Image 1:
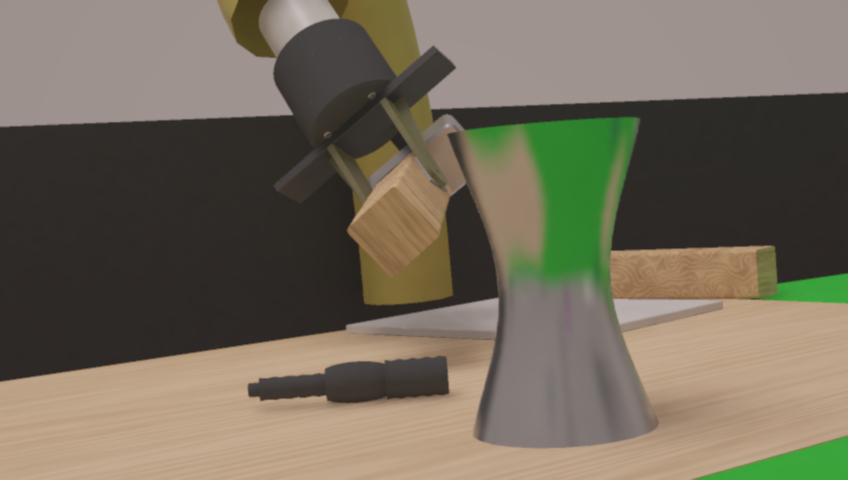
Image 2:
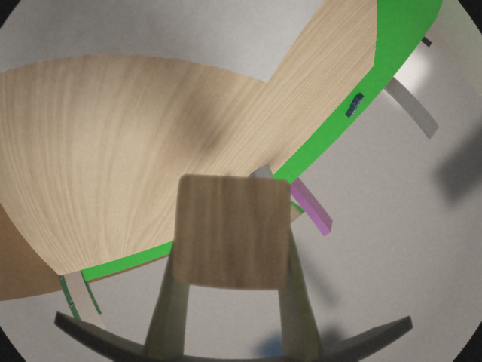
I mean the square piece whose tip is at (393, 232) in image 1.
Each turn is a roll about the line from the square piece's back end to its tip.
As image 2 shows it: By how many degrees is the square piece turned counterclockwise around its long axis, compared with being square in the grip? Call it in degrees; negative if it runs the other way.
-2
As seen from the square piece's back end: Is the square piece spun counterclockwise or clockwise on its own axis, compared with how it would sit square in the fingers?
clockwise
